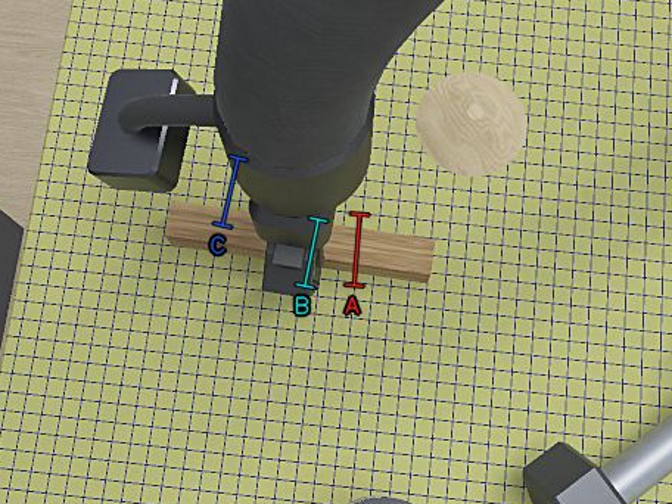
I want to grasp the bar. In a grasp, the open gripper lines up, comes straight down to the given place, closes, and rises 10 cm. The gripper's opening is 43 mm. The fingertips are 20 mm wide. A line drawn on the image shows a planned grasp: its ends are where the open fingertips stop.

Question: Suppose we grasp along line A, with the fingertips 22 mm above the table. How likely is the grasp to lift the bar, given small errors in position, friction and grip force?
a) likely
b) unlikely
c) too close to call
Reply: a
